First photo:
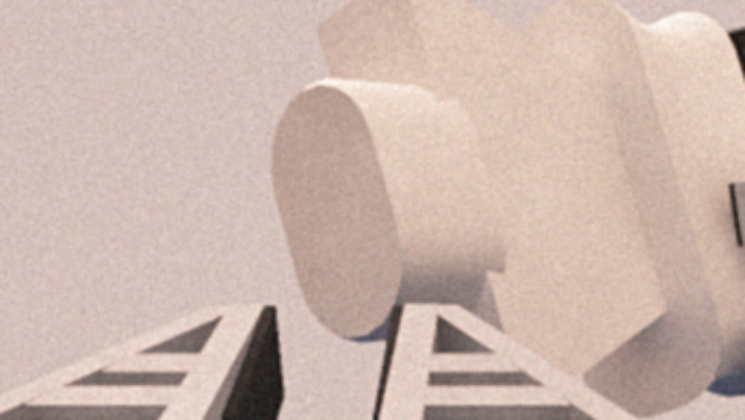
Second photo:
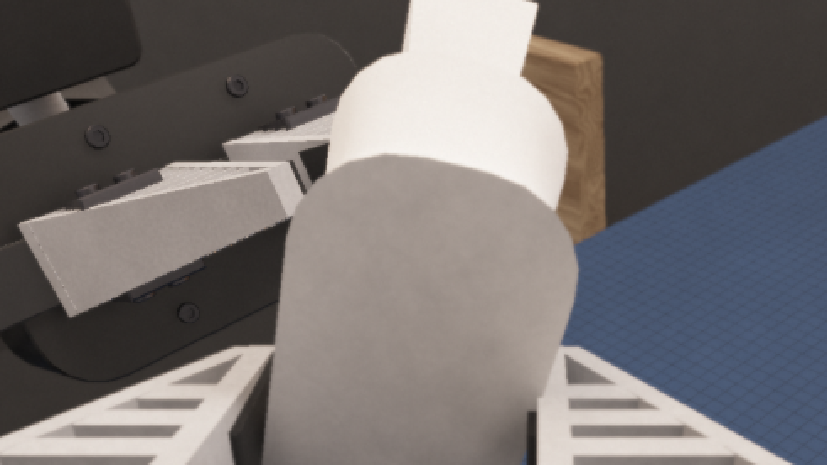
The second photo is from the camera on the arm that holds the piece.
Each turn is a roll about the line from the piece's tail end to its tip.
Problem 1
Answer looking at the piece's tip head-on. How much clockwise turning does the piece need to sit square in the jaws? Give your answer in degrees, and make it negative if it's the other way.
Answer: +14

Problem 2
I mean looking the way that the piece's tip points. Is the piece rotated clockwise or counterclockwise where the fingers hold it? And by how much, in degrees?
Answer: clockwise, 14 deg

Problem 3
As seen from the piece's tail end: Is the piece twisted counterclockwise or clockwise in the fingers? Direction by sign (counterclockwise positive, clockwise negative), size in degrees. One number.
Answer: -14
